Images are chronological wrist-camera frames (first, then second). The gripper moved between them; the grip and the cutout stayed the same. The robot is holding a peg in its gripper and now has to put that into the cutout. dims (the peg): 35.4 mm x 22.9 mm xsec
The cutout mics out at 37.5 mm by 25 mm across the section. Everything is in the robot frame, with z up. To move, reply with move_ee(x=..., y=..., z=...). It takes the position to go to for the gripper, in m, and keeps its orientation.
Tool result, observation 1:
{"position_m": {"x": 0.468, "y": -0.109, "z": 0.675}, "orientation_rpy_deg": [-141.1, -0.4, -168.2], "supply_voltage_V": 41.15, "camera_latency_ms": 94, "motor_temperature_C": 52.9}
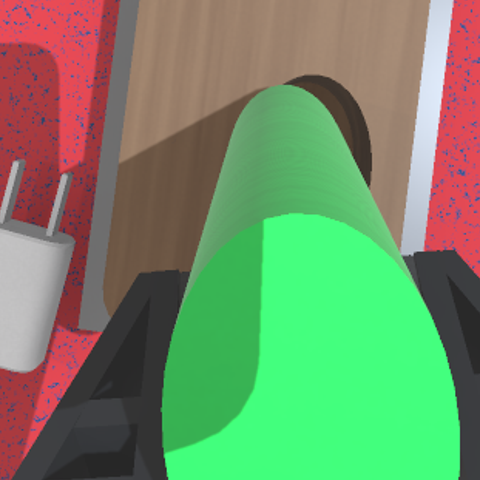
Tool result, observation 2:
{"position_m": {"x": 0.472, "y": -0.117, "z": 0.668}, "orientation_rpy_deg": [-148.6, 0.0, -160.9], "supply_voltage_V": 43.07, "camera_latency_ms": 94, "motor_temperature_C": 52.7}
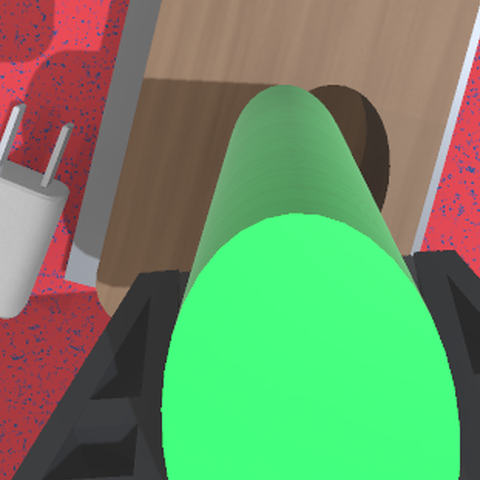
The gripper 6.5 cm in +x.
move_ee(x=0.537, y=-0.117, z=0.668)
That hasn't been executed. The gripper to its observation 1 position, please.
move_ee(x=0.468, y=-0.109, z=0.675)
